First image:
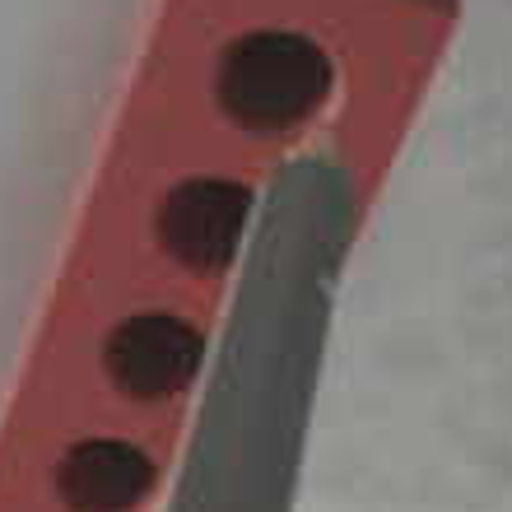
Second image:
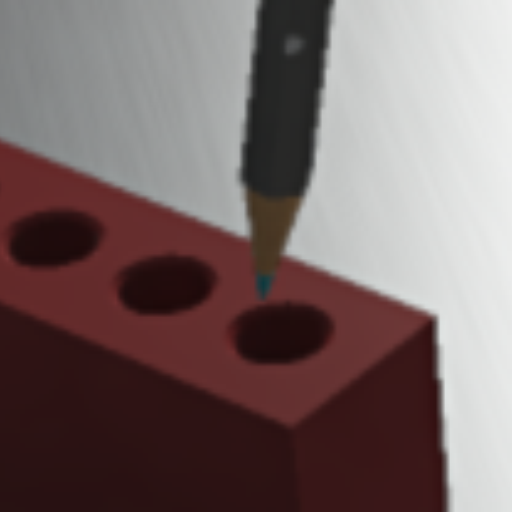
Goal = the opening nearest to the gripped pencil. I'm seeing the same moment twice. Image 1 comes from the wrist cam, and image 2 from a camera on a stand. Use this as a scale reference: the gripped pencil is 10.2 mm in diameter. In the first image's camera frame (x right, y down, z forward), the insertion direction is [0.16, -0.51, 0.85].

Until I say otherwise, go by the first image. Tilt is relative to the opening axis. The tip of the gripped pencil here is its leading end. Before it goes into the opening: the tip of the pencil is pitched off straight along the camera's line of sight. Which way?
Away from the lens
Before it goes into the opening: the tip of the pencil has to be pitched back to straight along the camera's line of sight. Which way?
Toward the lens
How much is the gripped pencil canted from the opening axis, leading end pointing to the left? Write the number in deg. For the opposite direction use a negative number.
-2.7
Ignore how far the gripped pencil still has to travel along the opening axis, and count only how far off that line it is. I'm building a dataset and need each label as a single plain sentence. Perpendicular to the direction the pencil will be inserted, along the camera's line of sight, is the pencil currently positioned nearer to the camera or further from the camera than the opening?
It is positioned nearer to the camera.
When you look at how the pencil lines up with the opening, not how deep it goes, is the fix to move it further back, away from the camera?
Yes
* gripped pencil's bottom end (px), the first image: (323, 127)
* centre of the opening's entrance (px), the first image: (278, 84)
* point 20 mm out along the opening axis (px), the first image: (261, 181)
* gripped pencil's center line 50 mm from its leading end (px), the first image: (270, 335)
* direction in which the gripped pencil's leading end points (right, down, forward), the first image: [0.19, -0.35, 0.92]
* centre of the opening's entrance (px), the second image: (279, 332)
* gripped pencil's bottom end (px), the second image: (262, 297)
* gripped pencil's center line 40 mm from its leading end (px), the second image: (291, 45)
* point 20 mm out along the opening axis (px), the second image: (267, 209)
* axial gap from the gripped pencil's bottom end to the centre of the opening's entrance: 10 mm
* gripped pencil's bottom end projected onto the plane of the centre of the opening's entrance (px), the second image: (268, 357)
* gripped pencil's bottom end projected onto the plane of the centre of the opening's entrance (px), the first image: (329, 82)
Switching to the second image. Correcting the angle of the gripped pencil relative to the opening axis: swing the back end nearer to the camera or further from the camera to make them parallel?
further
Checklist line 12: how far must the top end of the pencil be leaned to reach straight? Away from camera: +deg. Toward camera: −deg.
2.7°
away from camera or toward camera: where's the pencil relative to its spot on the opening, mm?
toward camera, 5 mm
